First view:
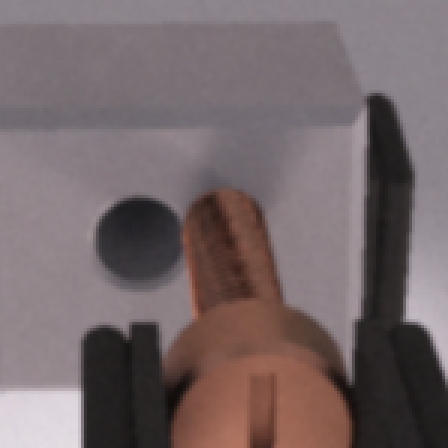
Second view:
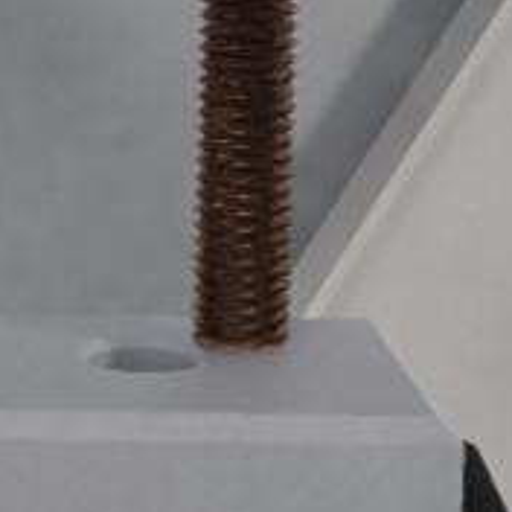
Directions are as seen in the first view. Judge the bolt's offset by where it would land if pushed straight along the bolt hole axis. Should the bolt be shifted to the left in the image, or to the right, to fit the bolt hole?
It should be shifted to the left.

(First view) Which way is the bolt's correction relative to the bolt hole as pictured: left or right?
Left

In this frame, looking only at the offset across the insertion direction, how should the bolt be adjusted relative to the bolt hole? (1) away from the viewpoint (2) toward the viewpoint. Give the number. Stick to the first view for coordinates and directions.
1
